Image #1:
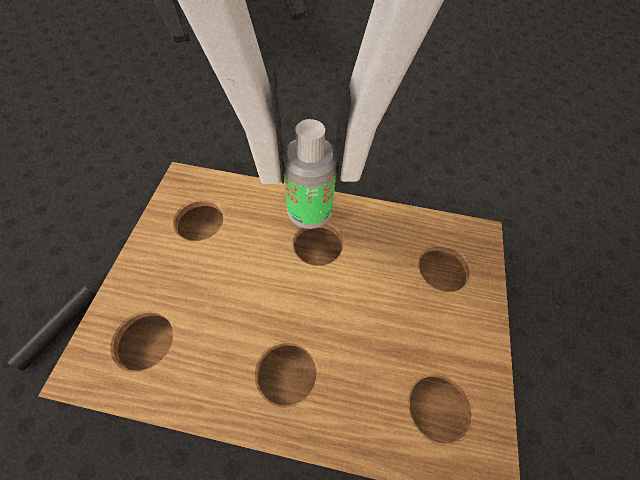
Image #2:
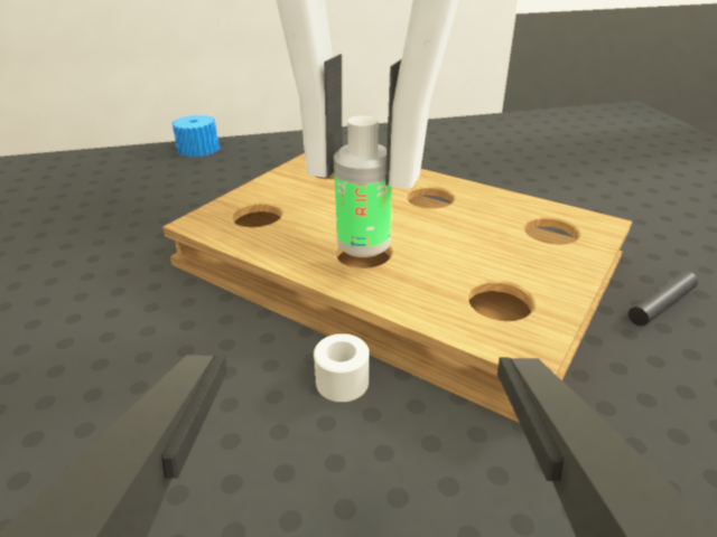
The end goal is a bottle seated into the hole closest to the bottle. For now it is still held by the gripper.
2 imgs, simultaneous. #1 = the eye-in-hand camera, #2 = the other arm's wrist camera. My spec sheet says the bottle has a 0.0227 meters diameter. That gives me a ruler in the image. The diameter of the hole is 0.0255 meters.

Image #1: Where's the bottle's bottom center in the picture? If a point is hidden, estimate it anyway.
(309, 212)

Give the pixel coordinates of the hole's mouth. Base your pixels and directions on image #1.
(318, 242)

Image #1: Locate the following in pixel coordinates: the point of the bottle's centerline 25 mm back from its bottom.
(310, 180)

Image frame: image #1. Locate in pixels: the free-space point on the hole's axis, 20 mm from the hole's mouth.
(319, 221)

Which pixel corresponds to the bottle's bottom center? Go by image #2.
(363, 245)

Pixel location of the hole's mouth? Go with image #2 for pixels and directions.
(363, 251)

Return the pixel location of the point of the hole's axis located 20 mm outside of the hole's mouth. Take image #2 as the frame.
(363, 212)

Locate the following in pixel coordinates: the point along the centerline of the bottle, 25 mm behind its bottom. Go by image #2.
(363, 192)

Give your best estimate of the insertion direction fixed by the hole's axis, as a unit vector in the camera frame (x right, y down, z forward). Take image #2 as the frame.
[0.01, 0.83, 0.56]

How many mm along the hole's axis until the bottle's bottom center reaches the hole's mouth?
11.2 mm

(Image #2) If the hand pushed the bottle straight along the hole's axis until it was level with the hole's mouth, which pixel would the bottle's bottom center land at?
(363, 267)

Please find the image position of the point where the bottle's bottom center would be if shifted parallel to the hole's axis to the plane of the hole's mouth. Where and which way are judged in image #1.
(309, 224)

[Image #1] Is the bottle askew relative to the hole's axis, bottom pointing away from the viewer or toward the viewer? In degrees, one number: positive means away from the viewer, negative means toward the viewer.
0.0

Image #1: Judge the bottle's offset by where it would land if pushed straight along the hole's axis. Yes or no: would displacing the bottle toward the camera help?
Yes

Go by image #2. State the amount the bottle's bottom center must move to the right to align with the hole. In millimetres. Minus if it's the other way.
-0.1
